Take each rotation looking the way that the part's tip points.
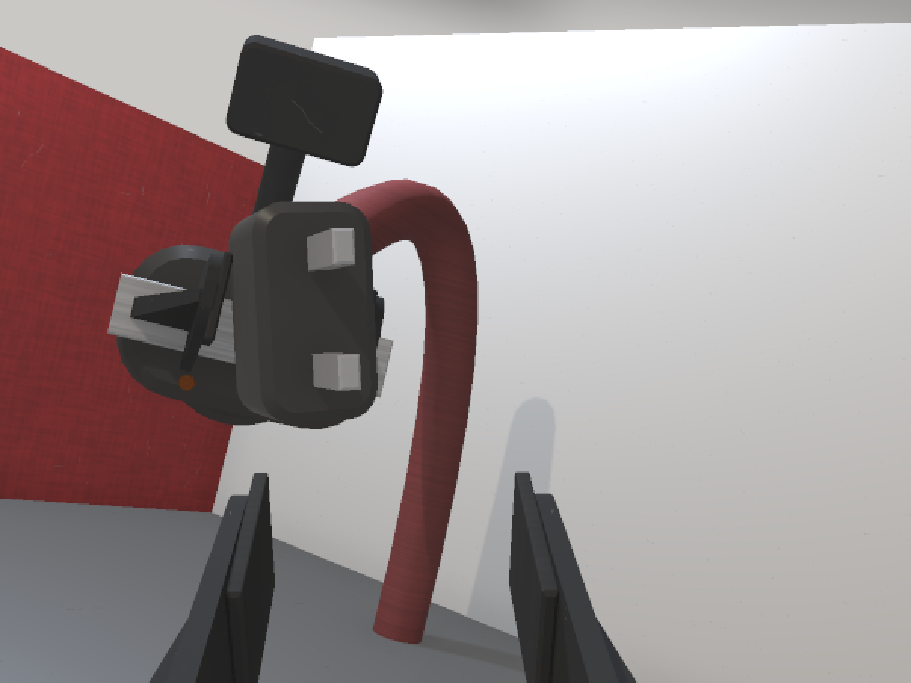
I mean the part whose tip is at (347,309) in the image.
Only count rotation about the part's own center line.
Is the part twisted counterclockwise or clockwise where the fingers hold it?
Clockwise
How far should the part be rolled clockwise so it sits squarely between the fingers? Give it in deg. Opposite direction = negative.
-16
